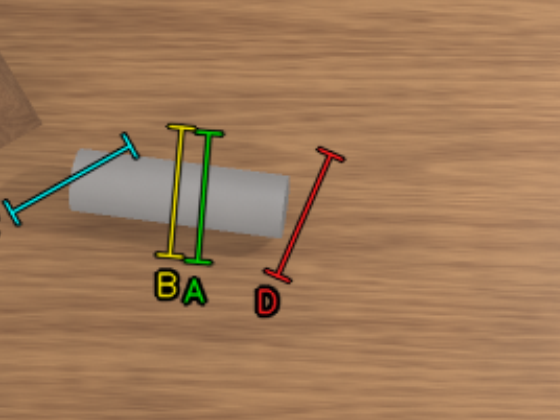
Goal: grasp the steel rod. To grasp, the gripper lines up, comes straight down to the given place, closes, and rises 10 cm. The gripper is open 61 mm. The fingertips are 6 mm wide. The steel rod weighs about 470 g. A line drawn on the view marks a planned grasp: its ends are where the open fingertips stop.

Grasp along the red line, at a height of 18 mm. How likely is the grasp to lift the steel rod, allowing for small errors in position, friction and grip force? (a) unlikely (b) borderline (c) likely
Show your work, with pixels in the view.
Open fingertips: [277, 275] and [330, 154]
Way in: clear.
Between the pads: nothing. They close 3 mm to the side of it.
Answer: a
